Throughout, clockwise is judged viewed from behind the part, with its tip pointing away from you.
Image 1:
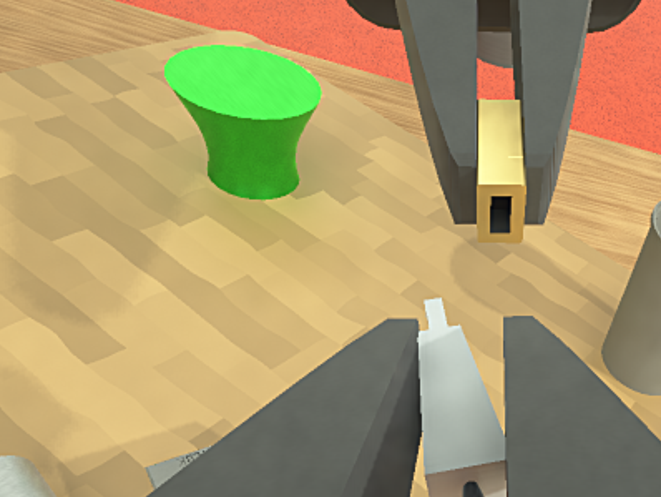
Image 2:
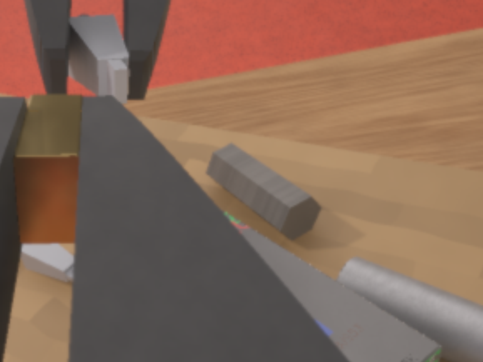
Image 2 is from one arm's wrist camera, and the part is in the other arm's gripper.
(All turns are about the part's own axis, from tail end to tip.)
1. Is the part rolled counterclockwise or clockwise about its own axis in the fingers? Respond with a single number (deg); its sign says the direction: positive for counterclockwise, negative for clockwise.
-2
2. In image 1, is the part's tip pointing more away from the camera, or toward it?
away
